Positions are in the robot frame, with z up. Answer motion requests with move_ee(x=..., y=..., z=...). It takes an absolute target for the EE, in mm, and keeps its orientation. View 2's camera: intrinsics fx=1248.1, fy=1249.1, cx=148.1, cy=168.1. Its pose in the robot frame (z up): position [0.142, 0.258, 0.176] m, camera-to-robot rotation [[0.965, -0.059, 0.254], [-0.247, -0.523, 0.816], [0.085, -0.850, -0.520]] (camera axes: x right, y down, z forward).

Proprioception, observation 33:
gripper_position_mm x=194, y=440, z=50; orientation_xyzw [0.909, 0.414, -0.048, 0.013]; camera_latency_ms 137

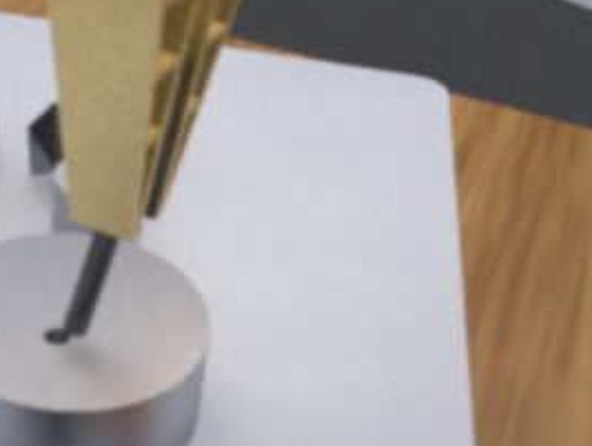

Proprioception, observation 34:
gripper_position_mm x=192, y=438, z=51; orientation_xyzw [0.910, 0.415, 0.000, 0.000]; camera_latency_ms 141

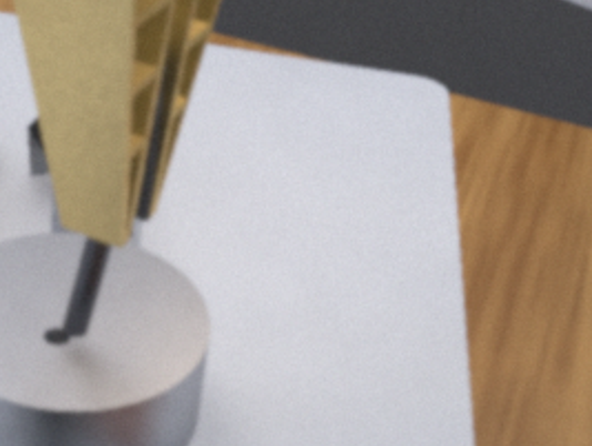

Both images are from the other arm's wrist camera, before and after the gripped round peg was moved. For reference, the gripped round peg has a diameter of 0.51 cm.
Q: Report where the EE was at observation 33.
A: x=194, y=440, z=50

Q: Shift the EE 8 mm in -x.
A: move_ee(x=184, y=438, z=51)

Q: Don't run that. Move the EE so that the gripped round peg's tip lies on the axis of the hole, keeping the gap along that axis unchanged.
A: move_ee(x=189, y=441, z=51)
